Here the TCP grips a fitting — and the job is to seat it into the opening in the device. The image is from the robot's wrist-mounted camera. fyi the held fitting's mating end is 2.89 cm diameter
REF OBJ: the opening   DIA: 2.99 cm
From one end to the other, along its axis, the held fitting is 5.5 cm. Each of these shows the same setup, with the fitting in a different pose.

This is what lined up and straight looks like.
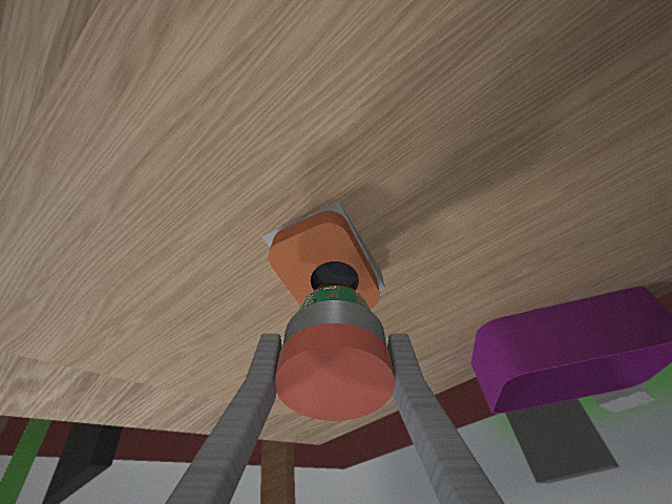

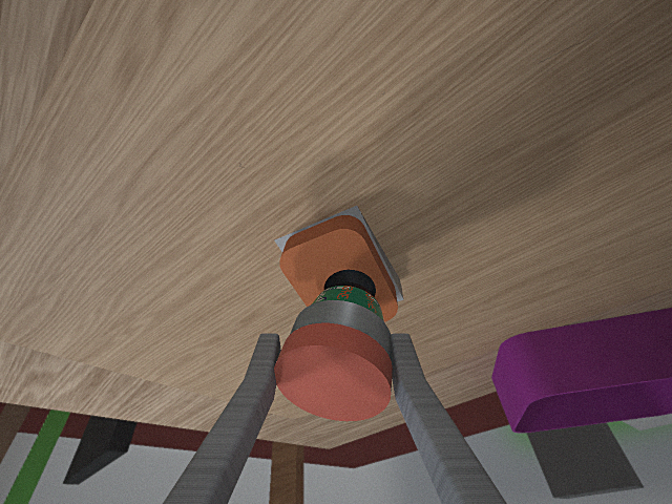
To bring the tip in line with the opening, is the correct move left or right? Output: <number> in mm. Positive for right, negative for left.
-0.6

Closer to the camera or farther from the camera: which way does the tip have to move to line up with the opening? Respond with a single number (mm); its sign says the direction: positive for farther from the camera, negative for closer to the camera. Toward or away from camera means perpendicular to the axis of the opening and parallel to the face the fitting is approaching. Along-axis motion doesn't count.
-3.0

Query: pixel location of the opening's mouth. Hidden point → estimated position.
(349, 290)

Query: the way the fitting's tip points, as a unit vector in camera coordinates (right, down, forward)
[0.19, -0.54, 0.82]

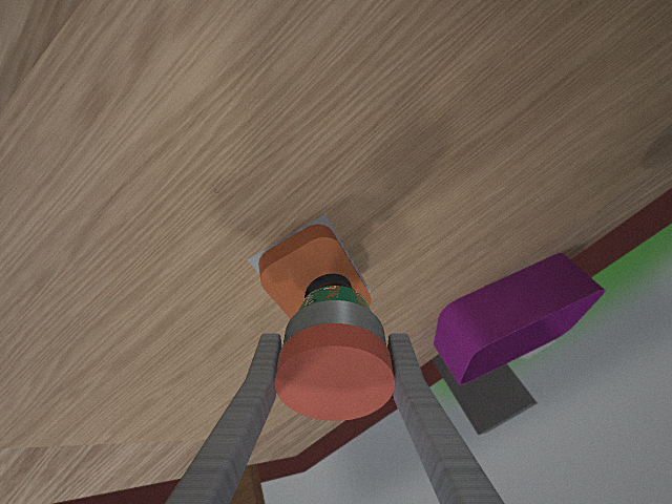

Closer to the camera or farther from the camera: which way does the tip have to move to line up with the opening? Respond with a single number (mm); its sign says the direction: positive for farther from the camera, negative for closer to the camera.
5.9

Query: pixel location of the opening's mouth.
(328, 293)

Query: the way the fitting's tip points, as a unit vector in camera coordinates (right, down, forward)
[0.00, -0.54, 0.84]

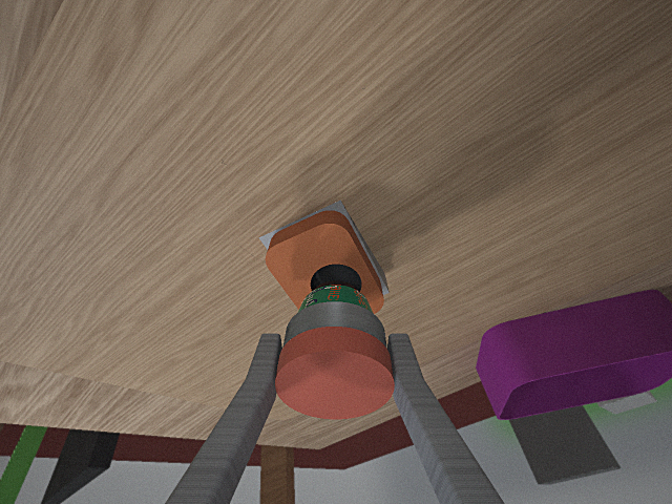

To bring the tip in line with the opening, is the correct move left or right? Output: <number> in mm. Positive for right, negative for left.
0.2

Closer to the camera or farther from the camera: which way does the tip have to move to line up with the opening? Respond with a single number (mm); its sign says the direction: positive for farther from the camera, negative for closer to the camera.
-3.4

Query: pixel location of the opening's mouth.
(336, 285)

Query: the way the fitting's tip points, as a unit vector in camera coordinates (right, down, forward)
[0.01, -0.58, 0.81]

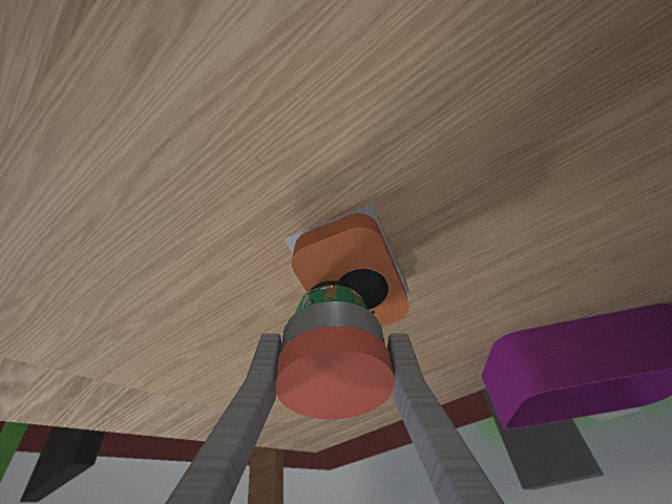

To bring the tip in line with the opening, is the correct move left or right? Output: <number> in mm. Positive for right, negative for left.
17.7

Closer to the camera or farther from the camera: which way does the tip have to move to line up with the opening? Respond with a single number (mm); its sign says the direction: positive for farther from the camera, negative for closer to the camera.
-3.5

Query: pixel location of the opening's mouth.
(361, 290)

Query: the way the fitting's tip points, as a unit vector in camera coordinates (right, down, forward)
[-0.04, -0.58, 0.82]

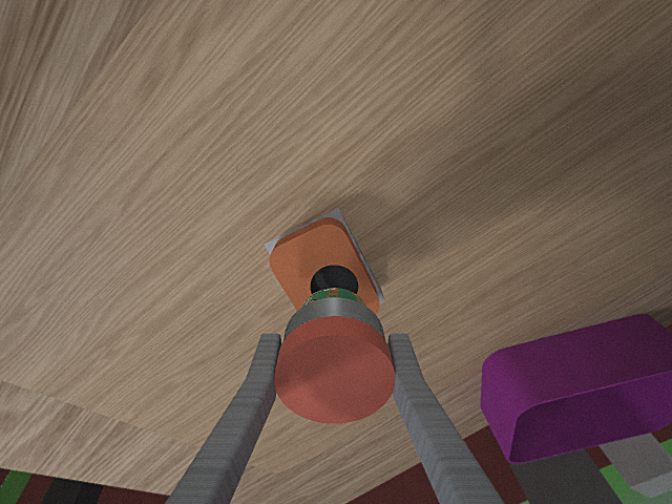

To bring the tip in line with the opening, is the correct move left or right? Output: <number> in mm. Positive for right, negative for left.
0.1

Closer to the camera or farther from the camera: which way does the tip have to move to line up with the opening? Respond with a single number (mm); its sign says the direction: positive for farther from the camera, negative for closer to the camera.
-3.7

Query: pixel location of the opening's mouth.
(334, 287)

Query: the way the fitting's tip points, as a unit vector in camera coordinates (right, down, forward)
[-0.01, -0.43, 0.90]

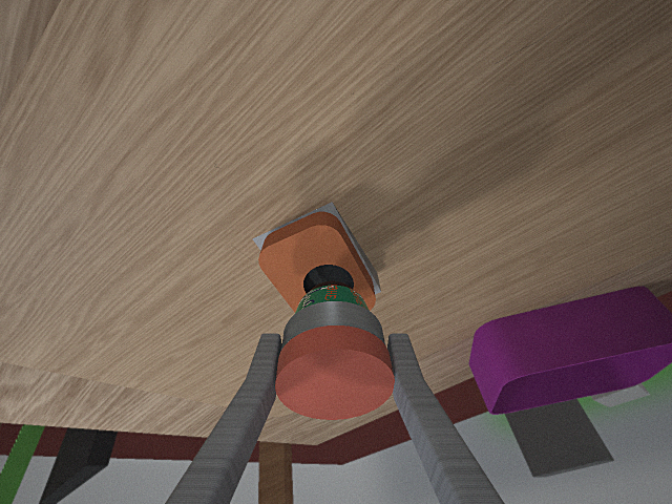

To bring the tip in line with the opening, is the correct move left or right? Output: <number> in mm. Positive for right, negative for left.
-1.8

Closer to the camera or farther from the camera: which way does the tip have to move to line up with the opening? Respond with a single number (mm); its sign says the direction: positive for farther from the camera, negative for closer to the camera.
-1.6

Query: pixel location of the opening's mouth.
(328, 285)

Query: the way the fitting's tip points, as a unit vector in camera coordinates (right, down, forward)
[-0.04, -0.57, 0.82]

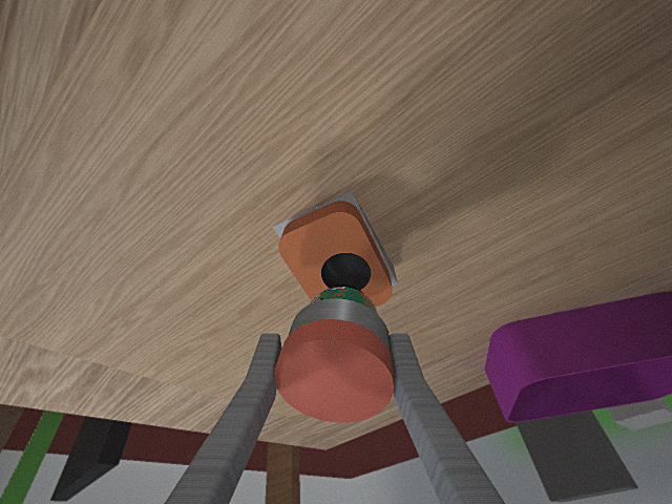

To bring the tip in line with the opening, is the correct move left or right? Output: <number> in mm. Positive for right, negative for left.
0.6

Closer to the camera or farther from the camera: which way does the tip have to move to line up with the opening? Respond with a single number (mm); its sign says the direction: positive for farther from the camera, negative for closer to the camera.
-9.4

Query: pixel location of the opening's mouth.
(345, 274)

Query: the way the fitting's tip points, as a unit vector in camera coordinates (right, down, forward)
[0.11, -0.48, 0.87]
